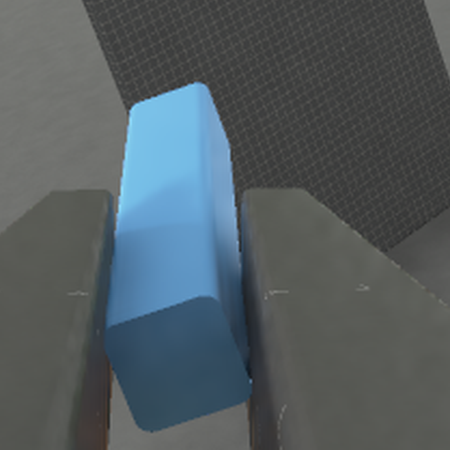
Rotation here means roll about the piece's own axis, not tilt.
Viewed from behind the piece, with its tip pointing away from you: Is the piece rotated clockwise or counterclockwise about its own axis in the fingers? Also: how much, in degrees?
Counterclockwise, 20 degrees

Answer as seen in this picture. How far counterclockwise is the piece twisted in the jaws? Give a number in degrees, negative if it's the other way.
+20
